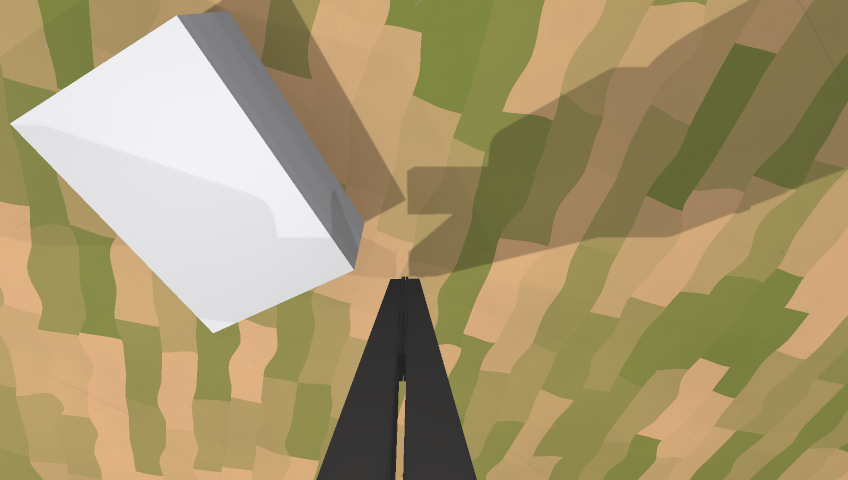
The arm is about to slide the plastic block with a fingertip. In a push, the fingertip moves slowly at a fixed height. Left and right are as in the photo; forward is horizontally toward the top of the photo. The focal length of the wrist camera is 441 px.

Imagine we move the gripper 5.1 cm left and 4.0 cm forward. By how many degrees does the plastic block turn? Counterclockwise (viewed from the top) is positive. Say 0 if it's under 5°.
0

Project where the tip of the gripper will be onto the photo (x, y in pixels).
(244, 191)

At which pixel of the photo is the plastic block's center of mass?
(220, 182)

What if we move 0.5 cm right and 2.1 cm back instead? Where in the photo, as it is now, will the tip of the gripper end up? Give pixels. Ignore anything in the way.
(419, 333)
